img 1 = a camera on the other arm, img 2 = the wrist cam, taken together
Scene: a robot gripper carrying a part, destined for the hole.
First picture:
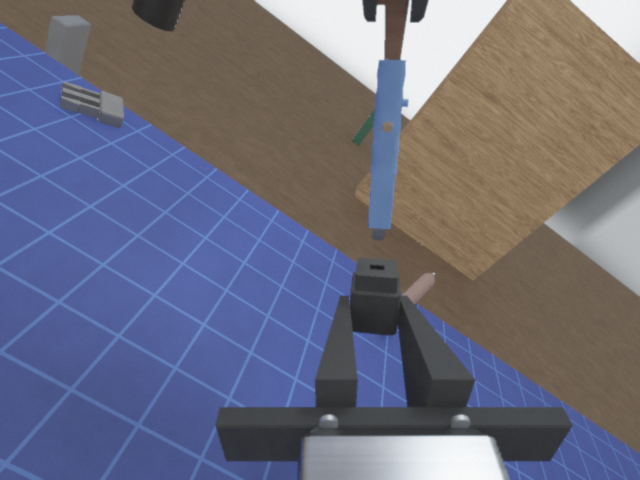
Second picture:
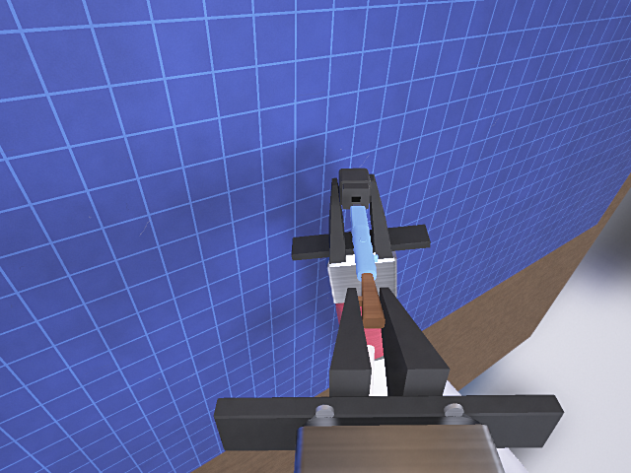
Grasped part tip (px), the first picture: (378, 239)
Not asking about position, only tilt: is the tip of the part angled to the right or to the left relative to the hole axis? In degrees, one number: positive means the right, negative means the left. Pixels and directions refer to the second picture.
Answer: 0
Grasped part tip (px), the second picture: (356, 205)
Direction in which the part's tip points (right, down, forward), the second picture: [-0.01, -0.57, 0.82]
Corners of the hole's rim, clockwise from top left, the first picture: (370, 264), (384, 265), (384, 270), (369, 269)
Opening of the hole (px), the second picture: (355, 199)
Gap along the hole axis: 10.5 mm
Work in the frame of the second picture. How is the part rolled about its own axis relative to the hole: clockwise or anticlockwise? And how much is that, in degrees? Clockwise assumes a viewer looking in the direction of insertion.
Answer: Can't tell exactly from this view: probably between 16° clockwise and 17° anticlockwise. I'd look again from closer, or from another side.
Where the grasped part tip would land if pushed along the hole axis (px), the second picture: (355, 196)
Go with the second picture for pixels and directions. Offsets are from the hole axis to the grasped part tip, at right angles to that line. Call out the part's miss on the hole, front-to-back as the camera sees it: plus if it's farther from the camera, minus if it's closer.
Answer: -1.8 mm
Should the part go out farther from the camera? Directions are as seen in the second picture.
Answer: Yes
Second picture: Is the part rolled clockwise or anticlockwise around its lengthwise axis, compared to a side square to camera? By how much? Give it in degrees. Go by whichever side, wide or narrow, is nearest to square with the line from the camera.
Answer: Unclear from this view: somewhere between 20° clockwise and 13° anticlockwise. A closer look or another angle would help.
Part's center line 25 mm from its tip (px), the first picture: (383, 169)
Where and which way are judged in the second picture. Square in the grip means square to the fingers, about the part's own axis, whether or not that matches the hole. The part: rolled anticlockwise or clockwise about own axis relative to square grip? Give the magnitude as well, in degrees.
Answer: Can't tell exactly from this view: somewhere between 14° clockwise and 19° anticlockwise. A closer look or another angle would help.
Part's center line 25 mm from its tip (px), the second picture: (360, 231)
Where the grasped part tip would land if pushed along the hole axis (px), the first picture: (376, 264)
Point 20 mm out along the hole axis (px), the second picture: (358, 217)
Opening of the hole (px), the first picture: (377, 267)
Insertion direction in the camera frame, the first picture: [-0.02, 0.90, 0.44]
